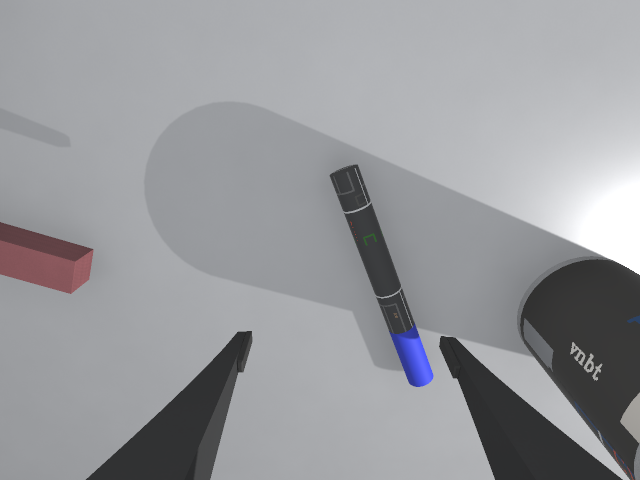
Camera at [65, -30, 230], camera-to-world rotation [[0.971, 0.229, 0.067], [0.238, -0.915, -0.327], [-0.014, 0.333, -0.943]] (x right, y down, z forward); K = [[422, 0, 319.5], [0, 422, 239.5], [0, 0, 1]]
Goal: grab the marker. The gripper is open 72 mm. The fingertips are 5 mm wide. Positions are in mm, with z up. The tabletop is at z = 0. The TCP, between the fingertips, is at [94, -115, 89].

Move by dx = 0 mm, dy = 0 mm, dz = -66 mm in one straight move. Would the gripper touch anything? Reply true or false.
false

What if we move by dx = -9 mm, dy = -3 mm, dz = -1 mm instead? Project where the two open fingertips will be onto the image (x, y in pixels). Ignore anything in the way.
[227, 336] and [413, 341]

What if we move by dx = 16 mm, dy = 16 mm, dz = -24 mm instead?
[305, 282] and [473, 286]

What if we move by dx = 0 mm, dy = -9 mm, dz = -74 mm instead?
[271, 277] and [400, 280]

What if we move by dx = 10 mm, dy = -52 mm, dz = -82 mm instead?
[275, 338] and [393, 341]
